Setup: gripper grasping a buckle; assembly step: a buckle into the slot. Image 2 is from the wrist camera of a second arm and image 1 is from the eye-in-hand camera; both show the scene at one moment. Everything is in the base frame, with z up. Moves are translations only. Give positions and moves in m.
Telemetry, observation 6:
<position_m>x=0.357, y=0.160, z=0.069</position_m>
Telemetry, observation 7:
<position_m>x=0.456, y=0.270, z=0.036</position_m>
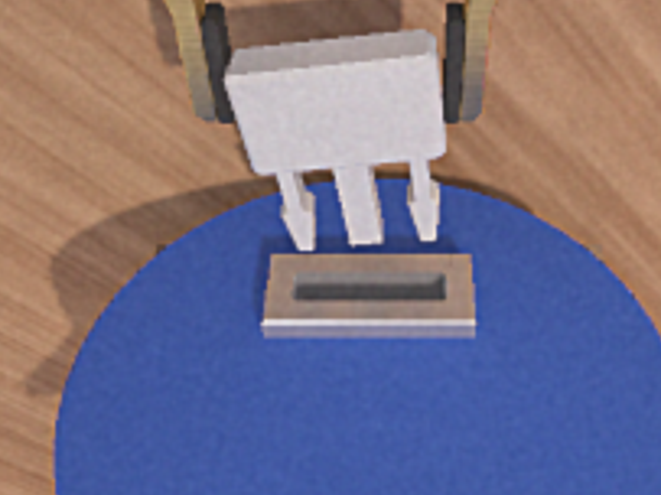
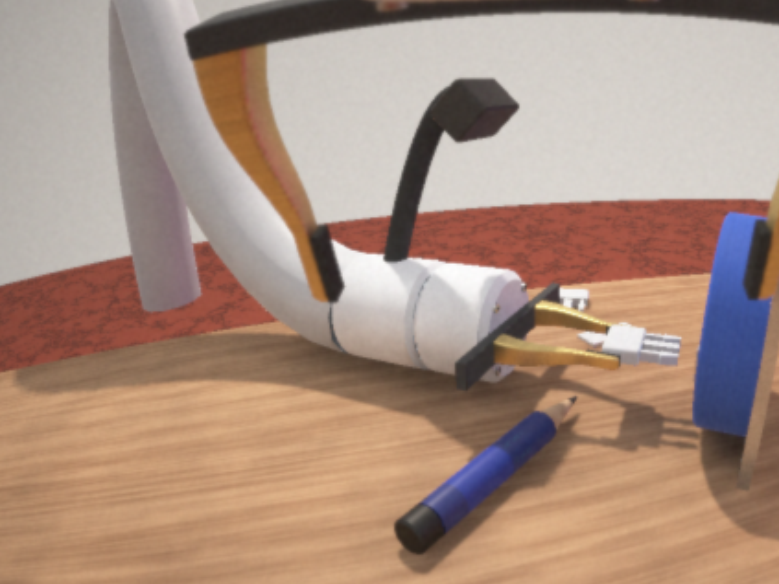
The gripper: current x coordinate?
0.456 m

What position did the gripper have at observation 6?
x=0.357, y=0.160, z=0.069
